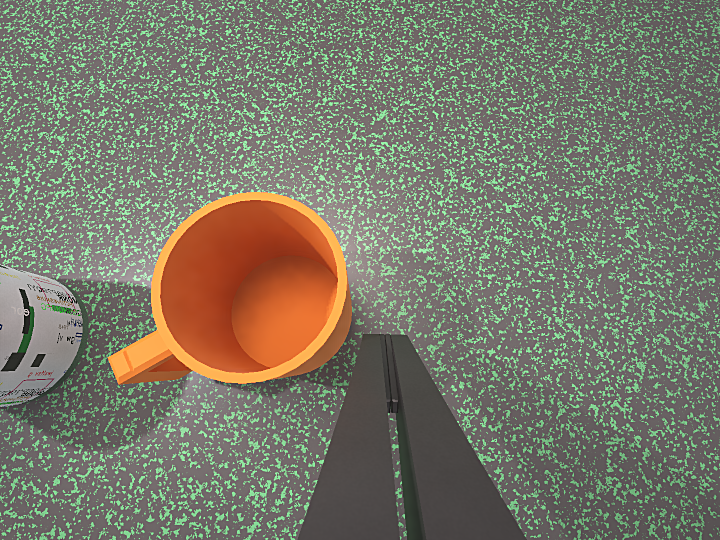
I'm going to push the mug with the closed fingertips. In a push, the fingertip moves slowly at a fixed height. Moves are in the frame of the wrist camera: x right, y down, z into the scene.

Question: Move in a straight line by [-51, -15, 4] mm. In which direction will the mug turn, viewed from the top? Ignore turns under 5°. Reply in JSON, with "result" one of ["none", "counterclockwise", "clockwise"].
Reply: {"result": "none"}
